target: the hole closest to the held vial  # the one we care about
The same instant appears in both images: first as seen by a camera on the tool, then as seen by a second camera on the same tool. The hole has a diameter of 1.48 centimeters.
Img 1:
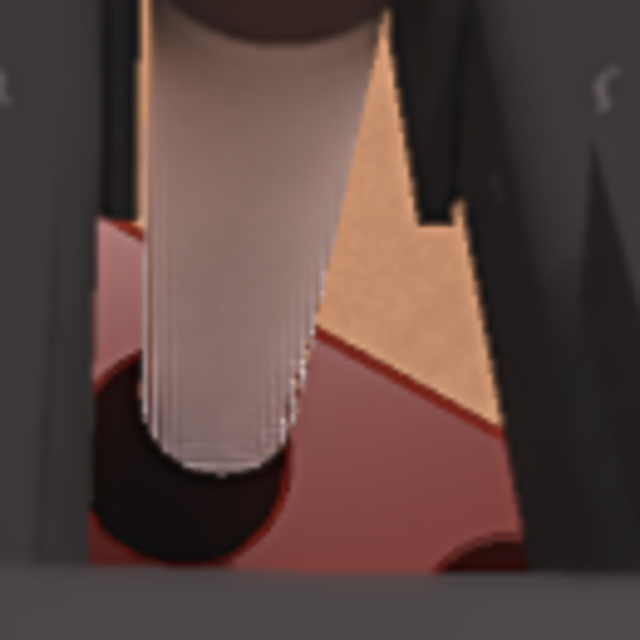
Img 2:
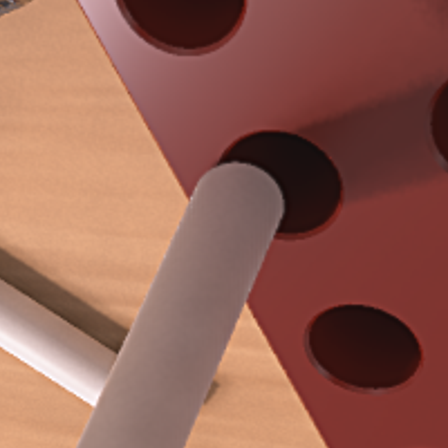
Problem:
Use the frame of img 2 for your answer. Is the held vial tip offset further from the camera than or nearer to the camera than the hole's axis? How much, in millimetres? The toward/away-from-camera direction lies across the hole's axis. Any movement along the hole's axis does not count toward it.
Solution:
3.3 mm further
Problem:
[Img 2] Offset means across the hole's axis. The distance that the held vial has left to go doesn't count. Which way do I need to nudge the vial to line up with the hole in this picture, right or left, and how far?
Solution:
Right, 3.4 mm
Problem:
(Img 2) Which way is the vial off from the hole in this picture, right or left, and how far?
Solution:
Left, 3.4 mm
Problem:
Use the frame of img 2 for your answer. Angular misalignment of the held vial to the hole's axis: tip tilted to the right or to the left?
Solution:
Left
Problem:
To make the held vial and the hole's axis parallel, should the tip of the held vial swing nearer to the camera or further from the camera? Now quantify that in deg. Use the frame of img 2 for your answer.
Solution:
1.1° further
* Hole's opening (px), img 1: (181, 455)
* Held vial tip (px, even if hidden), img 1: (219, 398)
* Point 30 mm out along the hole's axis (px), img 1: (232, 346)
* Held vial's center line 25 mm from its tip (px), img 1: (230, 302)
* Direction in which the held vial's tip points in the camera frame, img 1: [0.02, 0.45, 0.89]
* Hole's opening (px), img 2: (278, 187)
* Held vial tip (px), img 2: (241, 195)
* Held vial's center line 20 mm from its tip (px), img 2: (188, 315)
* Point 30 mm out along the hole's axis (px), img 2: (180, 360)
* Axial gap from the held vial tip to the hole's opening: 0.6 mm
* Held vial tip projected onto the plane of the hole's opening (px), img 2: (243, 192)
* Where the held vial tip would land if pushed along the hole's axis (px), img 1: (218, 400)
